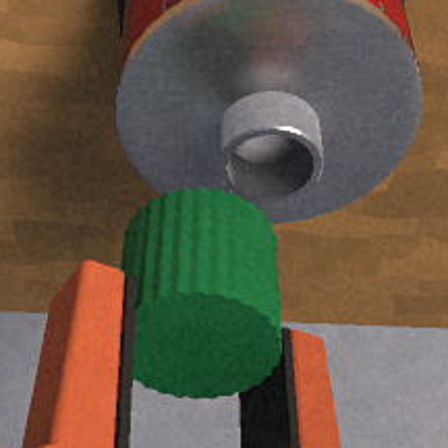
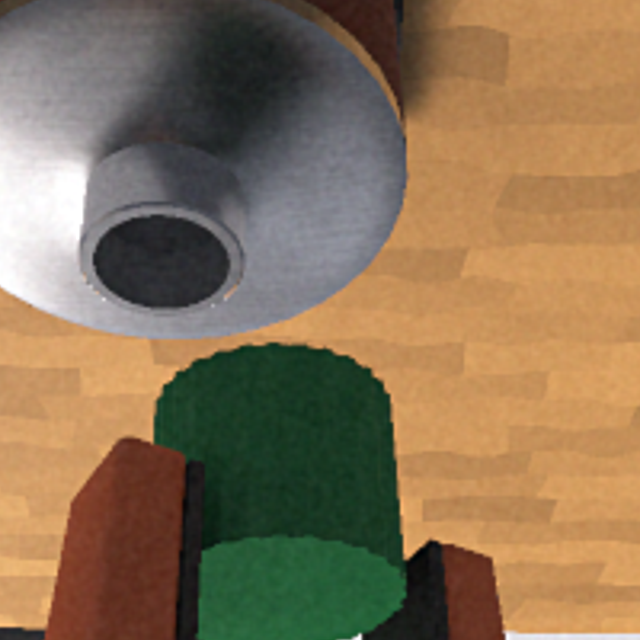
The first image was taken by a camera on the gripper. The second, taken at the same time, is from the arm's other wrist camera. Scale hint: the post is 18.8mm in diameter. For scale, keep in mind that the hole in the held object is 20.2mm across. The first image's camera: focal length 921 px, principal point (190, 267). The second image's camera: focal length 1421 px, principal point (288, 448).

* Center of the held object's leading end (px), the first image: (200, 245)
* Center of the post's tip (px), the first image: (270, 167)
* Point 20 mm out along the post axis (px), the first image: (276, 251)
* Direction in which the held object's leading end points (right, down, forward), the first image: [0.03, -0.72, 0.69]
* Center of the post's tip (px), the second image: (161, 263)
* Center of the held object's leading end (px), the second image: (273, 413)
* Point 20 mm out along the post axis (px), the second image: (154, 404)
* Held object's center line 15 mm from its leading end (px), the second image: (277, 538)
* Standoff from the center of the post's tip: 20 mm
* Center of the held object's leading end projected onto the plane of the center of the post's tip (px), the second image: (271, 272)
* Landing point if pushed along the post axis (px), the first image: (201, 160)
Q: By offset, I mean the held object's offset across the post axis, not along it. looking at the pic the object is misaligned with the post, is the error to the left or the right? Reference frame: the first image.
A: to the left
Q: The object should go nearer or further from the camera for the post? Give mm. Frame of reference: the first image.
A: Further, 2 mm.
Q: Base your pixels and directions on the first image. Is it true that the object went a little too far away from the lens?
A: No
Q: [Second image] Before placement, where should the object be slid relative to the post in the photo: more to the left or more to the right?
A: It should be slid more to the left.
